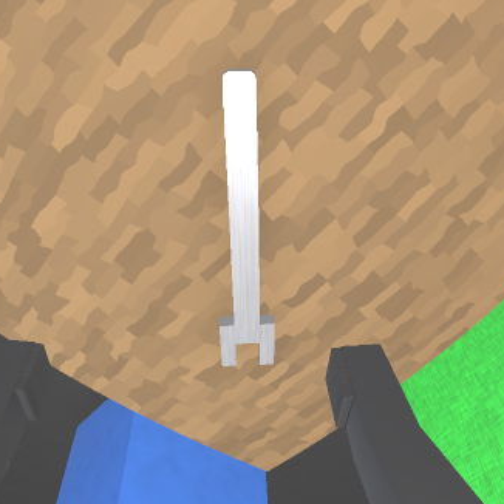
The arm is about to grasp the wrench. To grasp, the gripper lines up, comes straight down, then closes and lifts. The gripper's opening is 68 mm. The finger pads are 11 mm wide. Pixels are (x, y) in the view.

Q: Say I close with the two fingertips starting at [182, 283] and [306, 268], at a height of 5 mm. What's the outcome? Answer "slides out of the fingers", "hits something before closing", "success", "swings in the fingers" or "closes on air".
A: success
